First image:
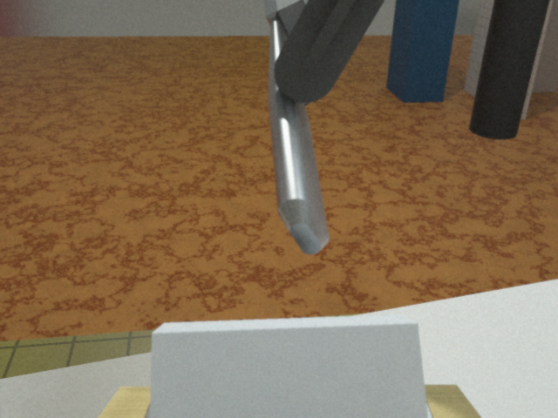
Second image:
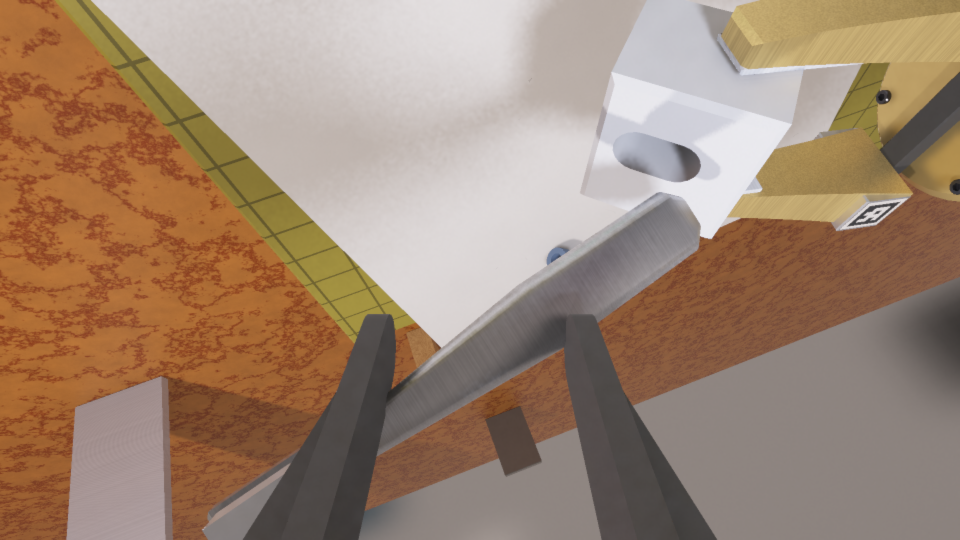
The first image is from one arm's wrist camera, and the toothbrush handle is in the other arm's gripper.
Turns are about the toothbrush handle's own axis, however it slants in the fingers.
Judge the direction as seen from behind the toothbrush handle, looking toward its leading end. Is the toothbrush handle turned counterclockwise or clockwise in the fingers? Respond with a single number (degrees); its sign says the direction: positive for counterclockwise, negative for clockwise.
-24

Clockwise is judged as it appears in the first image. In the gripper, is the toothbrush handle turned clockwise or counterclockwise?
Counterclockwise

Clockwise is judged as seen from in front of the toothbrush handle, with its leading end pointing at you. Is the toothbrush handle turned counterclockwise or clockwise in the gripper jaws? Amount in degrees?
24° counterclockwise

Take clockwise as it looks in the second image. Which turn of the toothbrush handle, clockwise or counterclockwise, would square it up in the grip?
Counterclockwise

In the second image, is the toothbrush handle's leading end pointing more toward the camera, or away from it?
Away
